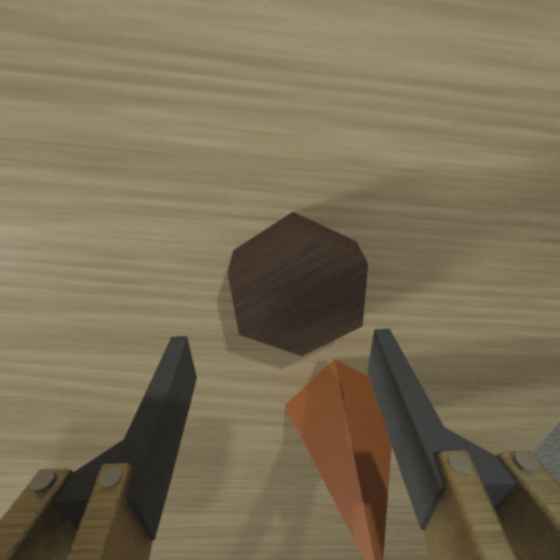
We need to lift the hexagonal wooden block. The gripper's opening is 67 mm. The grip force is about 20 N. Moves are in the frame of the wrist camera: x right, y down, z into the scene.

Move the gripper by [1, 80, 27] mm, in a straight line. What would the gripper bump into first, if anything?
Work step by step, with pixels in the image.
Path of the gripper's tip: [281, 354] to [283, 514]
Height above the table: 36 mm to 55 mm
After 51 mm, a finger hits the pyramid at [358, 468].
Answer: The pyramid

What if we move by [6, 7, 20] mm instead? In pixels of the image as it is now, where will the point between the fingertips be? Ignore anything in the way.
[294, 360]

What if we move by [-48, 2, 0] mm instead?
[152, 359]

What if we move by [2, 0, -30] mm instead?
[287, 380]

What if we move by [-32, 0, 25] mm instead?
[210, 341]

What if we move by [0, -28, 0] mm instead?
[281, 281]
